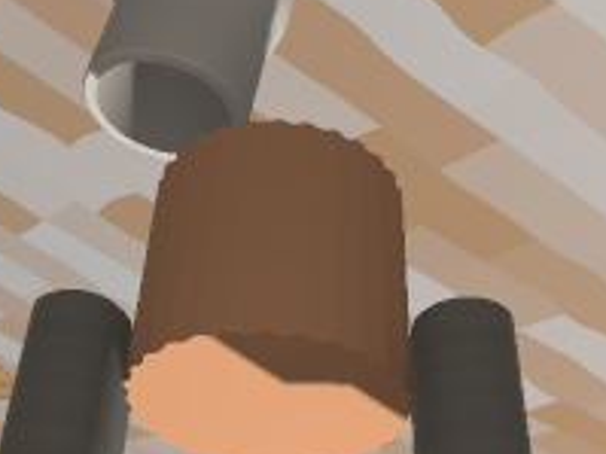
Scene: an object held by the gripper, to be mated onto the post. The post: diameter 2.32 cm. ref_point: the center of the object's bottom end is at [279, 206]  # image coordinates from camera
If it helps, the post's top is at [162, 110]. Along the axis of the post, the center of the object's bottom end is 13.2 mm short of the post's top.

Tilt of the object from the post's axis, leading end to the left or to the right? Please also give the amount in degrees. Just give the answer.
left, 6°
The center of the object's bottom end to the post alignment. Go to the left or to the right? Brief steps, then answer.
Leading end at [279, 206], post at [162, 110]
Gap along the axis ≈ 13.2 mm
Pushed straight on, it lands at [297, 125]
Its miss has a component of 134.0 px to the right
Scale that way ≈ 7.55 px/mm
Offset = 134.0 / 7.55 = 17.7 mm
=> left
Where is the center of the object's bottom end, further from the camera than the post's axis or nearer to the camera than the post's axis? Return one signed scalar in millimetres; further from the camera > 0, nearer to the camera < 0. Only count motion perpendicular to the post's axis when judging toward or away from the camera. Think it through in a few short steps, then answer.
Leading end at [279, 206], post at [162, 110]
Gap along the axis ≈ 13.2 mm
Pushed straight on, it lands at [297, 125]
Its miss has a component of 22.5 px nearer to the camera
Scale that way ≈ 4.61 px/mm
Offset = 22.5 / 4.61 = 4.9 mm
=> -4.9
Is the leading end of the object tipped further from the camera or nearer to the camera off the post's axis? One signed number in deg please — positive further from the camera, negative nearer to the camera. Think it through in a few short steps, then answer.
If it were straight, the object would be seen about 56° from end-on
It's seen about 49° from end-on
Its back end leans 56 - 49 = 7° nearer to the camera, so its leading end points further from the camera
=> 7
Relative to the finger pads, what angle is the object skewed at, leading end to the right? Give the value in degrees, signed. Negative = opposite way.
0
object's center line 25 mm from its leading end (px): [269, 379]
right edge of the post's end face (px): [242, 133]
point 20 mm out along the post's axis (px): [121, 231]
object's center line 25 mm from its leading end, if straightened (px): [240, 387]
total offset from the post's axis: 18.4 mm
